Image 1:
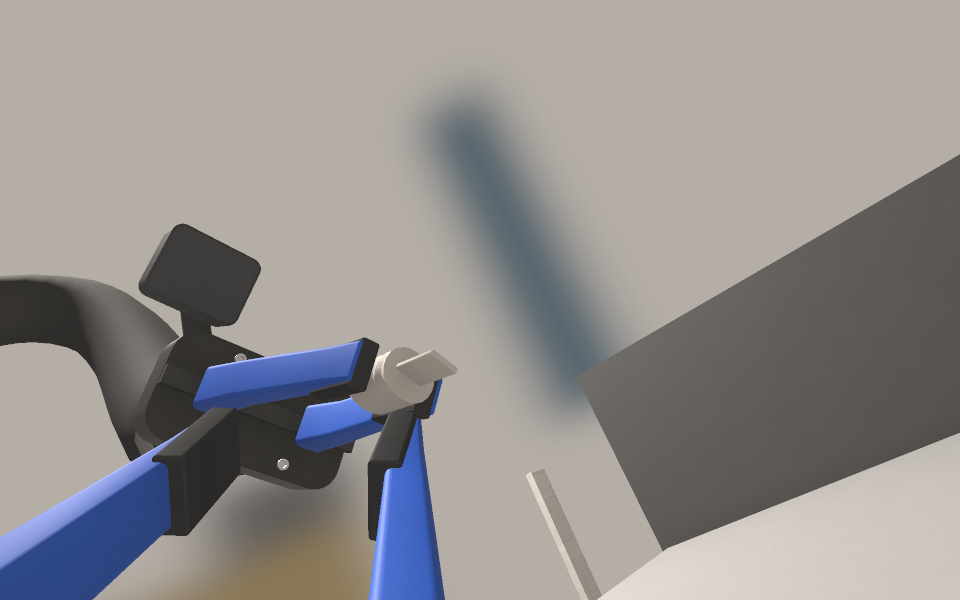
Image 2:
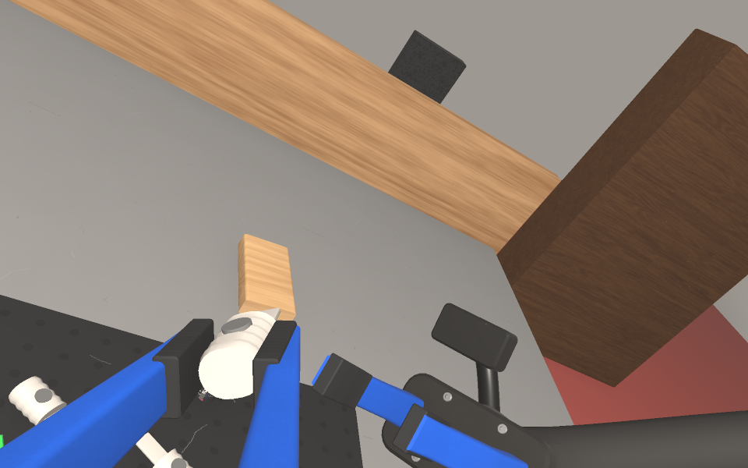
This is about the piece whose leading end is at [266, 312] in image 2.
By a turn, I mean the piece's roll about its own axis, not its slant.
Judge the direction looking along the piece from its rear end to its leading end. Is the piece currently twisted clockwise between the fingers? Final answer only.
no
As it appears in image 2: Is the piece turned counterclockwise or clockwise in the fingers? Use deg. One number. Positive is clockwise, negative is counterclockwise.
-13
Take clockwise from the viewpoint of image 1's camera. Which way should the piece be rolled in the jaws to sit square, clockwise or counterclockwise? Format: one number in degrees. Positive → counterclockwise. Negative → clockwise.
13
